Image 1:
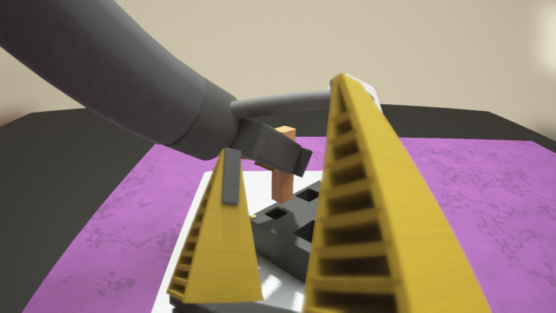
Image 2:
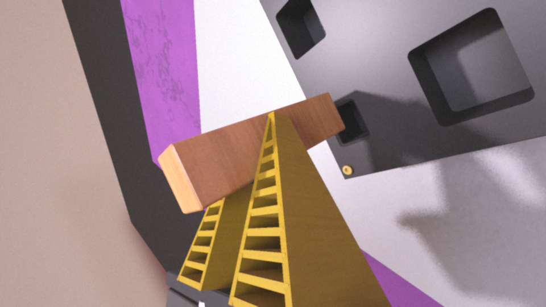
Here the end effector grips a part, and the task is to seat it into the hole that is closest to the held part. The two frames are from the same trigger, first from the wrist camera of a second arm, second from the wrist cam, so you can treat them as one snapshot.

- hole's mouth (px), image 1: x=276, y=212
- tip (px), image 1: x=282, y=198
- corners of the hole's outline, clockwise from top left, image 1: x=264, y=213, x=277, y=206, x=288, y=212, x=275, y=219
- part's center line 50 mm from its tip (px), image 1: x=283, y=154
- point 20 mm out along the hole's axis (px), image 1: x=276, y=196
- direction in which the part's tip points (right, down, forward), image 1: [-0.02, 0.93, 0.36]
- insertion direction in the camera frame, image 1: [-0.02, 0.93, 0.36]
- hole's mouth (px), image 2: x=346, y=123
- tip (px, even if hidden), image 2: x=324, y=116
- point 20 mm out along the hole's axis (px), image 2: x=326, y=135
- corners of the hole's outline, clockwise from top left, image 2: x=326, y=112, x=351, y=100, x=368, y=136, x=341, y=145
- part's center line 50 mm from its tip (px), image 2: x=248, y=150
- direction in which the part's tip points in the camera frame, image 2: [0.69, -0.33, 0.64]
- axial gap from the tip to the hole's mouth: 14.0 mm
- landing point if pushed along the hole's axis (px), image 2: x=339, y=109
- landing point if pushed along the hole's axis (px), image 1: x=281, y=209

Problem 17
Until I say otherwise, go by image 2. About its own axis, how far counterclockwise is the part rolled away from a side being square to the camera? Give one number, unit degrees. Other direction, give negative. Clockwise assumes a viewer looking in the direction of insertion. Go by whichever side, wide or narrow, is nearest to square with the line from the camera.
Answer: 2.0

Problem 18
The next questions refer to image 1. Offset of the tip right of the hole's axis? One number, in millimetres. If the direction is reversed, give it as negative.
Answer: 5.5

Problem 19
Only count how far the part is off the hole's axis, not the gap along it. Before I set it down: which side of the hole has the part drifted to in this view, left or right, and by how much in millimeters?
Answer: Right, 5.5 millimeters
